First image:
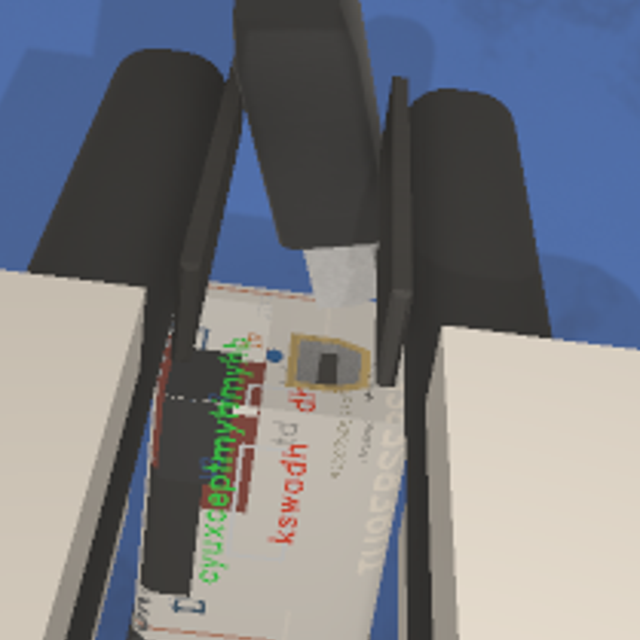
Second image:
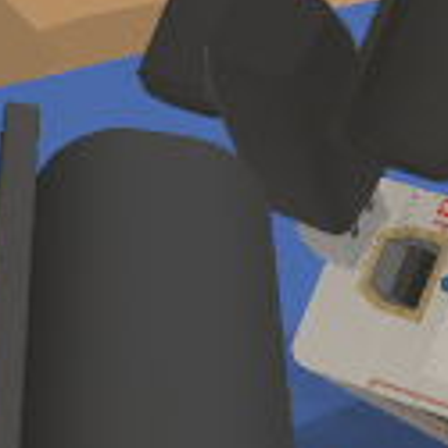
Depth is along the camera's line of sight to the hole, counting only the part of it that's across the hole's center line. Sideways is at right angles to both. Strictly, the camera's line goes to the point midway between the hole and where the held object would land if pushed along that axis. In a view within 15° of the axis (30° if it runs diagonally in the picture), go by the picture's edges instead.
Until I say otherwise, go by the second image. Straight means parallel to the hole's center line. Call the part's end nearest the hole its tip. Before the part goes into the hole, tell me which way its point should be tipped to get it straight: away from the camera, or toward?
Toward
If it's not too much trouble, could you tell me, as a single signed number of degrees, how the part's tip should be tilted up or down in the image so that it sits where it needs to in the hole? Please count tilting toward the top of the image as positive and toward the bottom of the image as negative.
+18°
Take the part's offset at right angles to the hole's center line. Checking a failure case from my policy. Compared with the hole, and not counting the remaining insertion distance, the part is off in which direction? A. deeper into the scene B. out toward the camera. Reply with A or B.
A
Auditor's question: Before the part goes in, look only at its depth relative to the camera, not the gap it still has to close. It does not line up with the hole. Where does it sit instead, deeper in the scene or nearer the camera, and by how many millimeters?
Deeper in the scene, 0.9 mm
